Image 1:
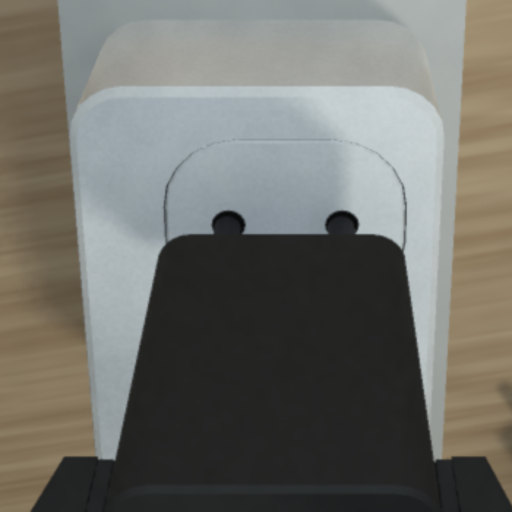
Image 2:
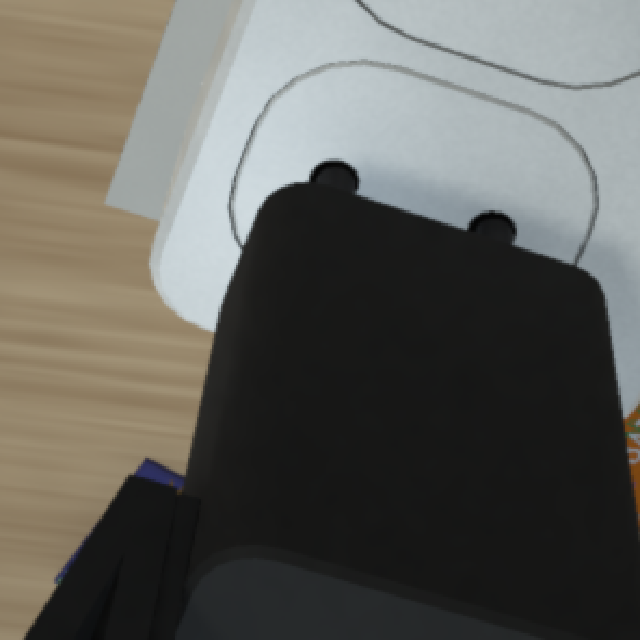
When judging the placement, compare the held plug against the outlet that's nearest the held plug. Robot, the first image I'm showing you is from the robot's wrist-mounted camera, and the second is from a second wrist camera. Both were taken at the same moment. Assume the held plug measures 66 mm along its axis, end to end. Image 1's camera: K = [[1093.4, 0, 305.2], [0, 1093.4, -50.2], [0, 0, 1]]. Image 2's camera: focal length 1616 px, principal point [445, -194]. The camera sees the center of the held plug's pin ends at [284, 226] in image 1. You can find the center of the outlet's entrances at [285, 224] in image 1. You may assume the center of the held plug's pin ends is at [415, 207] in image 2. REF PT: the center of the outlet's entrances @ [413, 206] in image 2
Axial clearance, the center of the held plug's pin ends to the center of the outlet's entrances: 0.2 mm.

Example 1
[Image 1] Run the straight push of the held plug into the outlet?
Yes. It's lined up and straight, so guide it straight in.
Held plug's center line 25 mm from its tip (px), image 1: [281, 324]
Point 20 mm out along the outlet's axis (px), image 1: [282, 301]
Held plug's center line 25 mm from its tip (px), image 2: [410, 353]
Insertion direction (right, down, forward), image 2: [0.00, -0.34, 0.94]
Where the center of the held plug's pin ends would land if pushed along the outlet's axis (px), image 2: [415, 206]
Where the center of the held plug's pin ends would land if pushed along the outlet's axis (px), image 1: [284, 225]
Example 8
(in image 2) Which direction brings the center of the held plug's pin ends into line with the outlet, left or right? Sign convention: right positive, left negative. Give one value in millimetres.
-0.2
